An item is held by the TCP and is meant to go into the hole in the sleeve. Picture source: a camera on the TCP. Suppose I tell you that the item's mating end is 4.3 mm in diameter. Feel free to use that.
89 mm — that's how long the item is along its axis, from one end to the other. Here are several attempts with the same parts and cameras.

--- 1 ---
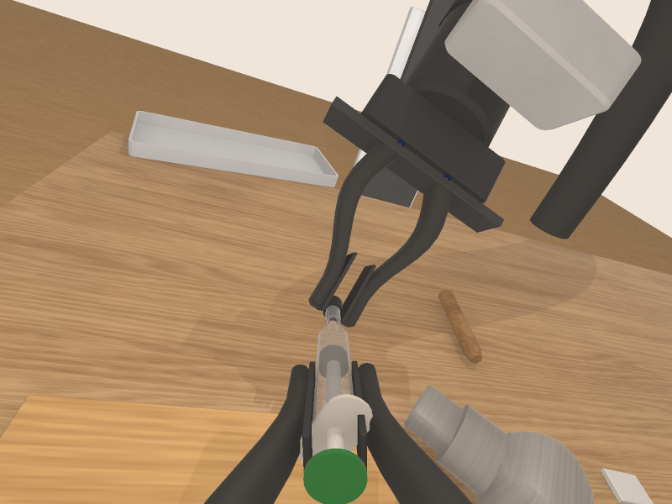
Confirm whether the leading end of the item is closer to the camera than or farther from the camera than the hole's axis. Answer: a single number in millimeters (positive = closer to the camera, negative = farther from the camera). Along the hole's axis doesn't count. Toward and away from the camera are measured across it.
+2
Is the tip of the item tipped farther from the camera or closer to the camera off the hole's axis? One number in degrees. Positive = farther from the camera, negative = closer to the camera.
0
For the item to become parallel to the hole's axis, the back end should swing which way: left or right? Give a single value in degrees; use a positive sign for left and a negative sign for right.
0
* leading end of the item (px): [332, 323]
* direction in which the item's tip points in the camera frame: [-0.02, -0.24, 0.97]

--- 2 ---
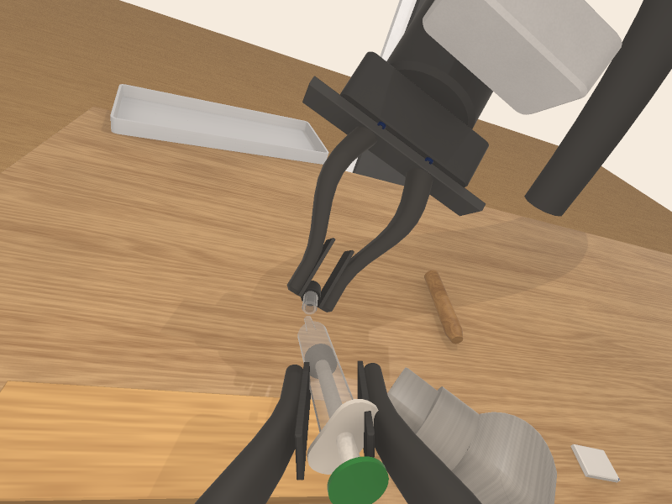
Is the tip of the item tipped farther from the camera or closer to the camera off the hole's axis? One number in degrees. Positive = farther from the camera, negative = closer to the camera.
+2
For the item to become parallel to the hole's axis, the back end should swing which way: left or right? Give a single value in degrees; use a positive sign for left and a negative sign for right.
+11
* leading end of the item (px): [307, 318]
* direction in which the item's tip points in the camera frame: [-0.22, -0.30, 0.93]

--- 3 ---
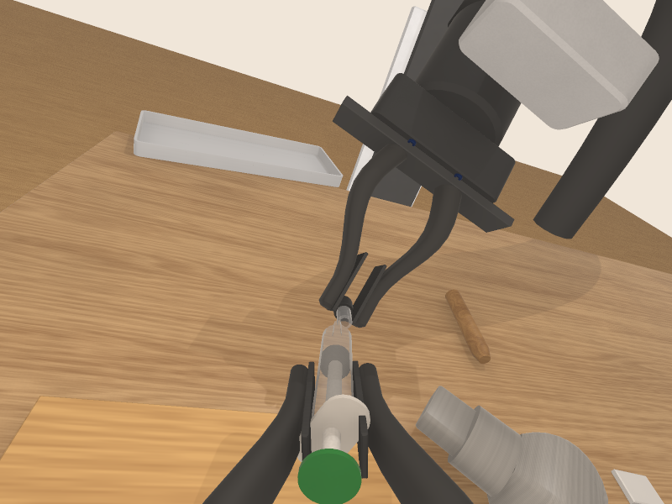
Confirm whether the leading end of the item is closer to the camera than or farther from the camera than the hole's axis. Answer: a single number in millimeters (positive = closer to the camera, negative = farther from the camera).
+2
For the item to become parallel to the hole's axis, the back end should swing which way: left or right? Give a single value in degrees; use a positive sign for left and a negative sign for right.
-2
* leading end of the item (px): [337, 323]
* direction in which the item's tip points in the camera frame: [0.03, -0.24, 0.97]

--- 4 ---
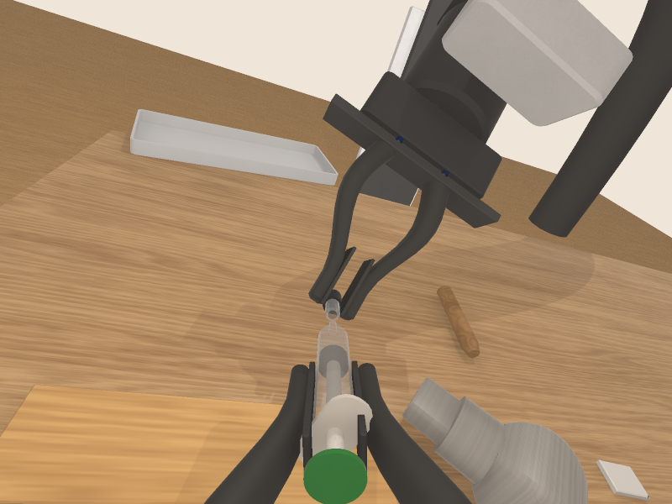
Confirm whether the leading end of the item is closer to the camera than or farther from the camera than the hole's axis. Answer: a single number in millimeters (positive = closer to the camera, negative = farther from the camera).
0
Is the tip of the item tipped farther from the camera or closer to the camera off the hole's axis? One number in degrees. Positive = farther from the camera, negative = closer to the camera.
0
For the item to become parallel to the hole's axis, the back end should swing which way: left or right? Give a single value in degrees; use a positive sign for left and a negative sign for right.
0
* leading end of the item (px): [332, 323]
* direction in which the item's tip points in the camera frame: [-0.02, -0.24, 0.97]

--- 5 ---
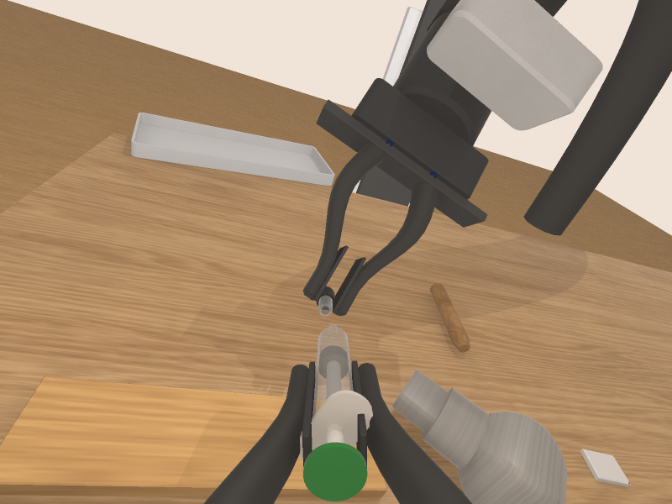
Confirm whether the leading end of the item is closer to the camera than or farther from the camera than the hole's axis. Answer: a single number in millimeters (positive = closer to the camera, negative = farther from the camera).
0
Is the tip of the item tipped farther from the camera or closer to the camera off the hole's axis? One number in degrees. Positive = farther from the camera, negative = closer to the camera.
+2
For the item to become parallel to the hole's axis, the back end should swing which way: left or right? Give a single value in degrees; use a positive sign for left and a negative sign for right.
0
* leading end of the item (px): [332, 326]
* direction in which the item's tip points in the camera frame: [-0.01, -0.21, 0.98]
